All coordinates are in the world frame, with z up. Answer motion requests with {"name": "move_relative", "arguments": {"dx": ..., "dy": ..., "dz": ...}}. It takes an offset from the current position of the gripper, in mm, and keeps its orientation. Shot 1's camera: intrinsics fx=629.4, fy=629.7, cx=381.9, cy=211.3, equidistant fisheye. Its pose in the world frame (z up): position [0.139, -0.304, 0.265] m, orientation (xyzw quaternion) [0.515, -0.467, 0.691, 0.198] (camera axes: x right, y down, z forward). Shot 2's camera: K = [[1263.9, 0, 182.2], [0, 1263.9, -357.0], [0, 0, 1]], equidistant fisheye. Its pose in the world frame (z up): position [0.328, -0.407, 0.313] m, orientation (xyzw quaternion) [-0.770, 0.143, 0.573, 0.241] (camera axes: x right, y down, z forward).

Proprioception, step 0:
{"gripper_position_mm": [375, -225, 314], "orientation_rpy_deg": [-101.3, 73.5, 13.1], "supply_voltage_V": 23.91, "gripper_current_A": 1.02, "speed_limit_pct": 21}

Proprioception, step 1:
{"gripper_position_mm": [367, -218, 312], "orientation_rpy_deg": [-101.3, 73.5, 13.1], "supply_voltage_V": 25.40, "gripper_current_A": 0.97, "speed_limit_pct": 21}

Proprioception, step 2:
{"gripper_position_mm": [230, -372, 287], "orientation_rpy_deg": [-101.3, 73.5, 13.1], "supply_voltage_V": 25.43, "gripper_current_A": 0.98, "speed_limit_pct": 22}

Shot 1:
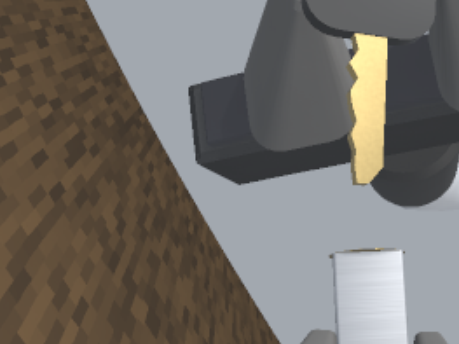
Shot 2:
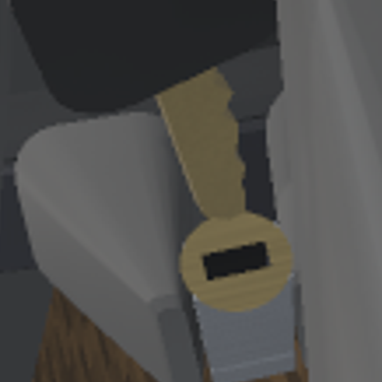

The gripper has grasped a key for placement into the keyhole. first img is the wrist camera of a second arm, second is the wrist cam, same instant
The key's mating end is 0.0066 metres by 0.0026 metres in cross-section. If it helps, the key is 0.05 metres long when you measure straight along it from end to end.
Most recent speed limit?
22%
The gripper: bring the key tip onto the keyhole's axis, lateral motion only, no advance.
{"name": "move_relative", "arguments": {"dx": 0, "dy": -1, "dz": 0}}
